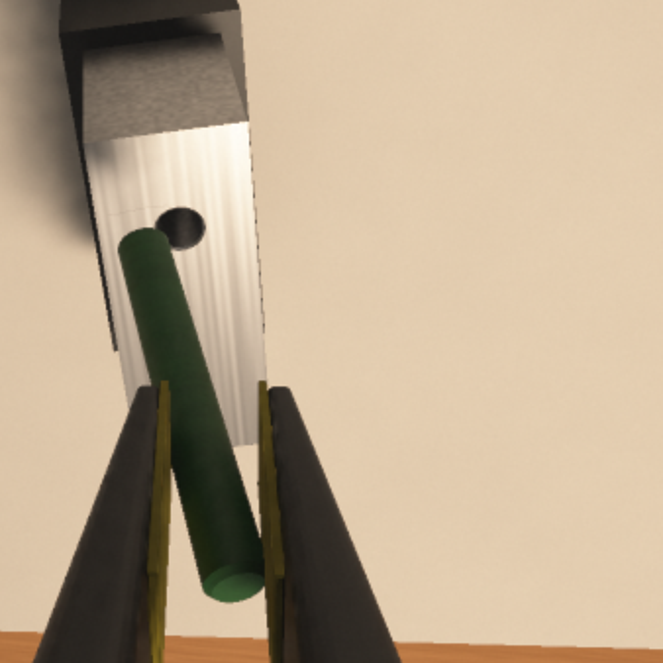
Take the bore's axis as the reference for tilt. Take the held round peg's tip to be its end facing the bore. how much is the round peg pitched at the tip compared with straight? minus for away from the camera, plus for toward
+10°
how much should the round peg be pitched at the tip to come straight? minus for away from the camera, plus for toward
-10°
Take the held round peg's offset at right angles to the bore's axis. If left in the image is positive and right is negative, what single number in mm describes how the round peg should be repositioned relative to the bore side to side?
-5.2 mm
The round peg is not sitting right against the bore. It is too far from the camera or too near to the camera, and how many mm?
Too near to the camera, by 8.8 mm.
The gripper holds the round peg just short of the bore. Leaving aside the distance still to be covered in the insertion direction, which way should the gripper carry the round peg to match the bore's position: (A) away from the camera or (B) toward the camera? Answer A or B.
A
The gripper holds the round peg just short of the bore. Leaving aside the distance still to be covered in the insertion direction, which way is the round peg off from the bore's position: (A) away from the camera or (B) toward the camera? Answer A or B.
B
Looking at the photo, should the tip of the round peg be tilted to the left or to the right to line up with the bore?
To the right.
